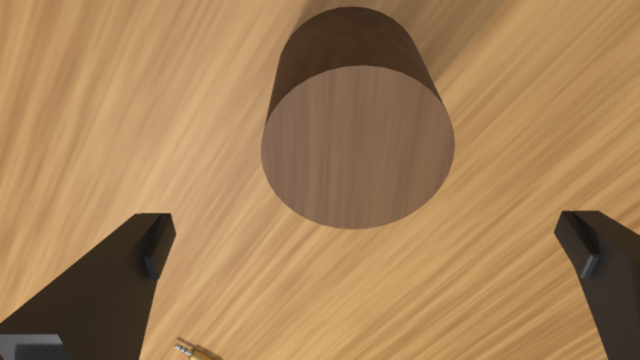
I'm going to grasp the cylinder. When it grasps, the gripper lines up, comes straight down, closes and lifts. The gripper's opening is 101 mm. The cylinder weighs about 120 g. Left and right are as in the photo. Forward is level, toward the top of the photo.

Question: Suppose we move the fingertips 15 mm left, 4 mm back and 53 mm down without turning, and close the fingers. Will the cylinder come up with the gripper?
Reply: Yes

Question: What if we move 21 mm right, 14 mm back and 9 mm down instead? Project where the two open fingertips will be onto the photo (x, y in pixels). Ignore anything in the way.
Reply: (262, 240) and (602, 238)

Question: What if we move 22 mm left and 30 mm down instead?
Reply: (128, 161) and (446, 158)

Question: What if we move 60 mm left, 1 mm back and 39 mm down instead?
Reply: (28, 147) and (328, 145)

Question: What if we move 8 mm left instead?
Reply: (143, 223) and (525, 221)

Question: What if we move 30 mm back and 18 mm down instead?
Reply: (205, 254) and (506, 252)
